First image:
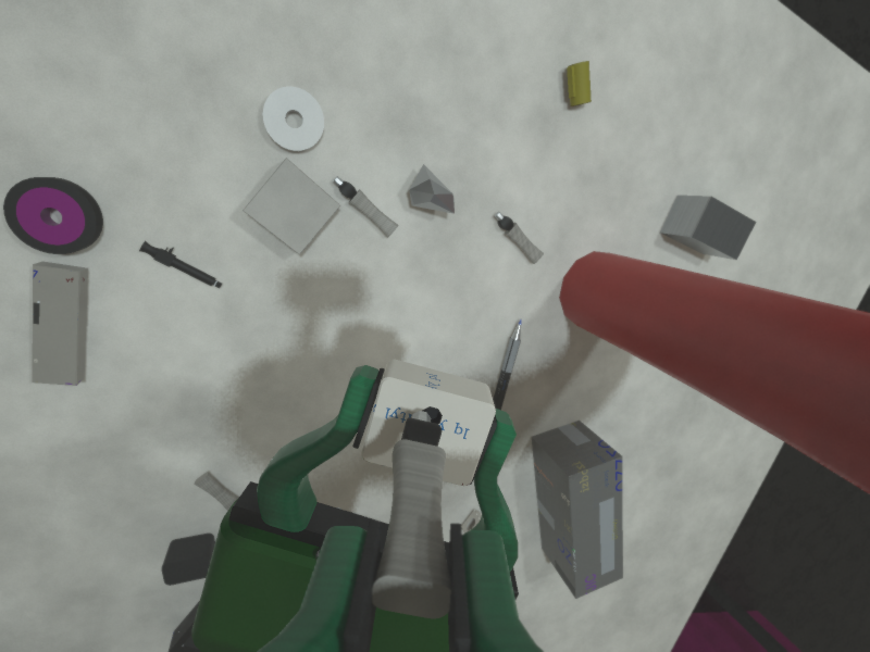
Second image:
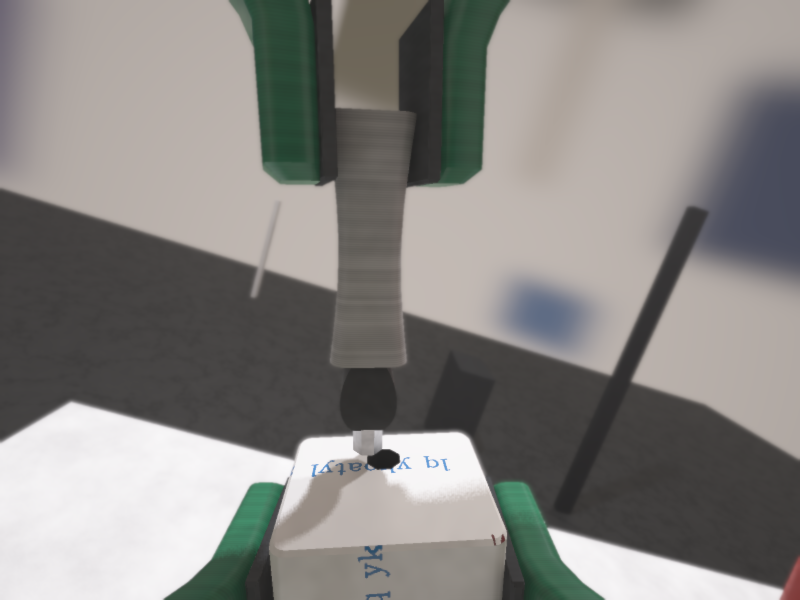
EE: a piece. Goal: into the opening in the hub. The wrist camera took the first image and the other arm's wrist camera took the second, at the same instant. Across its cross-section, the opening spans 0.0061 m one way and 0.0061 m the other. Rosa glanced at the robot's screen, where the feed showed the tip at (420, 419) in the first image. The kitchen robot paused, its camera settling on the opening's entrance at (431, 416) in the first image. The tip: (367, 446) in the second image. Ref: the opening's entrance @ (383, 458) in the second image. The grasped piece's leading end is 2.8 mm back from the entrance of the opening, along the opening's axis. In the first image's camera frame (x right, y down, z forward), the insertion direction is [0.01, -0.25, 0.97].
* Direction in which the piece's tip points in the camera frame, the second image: [-0.03, 0.96, 0.28]
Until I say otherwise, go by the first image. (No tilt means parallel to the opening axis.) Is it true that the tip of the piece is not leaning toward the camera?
No
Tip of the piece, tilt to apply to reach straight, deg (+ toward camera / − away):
-3°
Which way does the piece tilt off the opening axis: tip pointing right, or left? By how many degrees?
1 degree left
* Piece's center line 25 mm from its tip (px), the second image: (369, 317)
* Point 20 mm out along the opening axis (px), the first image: (429, 454)
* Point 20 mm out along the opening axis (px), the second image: (382, 358)
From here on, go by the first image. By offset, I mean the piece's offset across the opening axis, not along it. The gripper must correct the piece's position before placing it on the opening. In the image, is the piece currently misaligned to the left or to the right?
To the left
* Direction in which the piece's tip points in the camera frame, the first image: [-0.01, -0.30, 0.95]
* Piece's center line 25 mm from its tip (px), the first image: (418, 474)
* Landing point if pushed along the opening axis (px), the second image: (367, 459)
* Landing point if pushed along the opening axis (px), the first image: (421, 414)
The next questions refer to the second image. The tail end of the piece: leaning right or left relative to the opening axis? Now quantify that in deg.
2 degrees right
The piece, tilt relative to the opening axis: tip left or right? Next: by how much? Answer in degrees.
2 degrees left
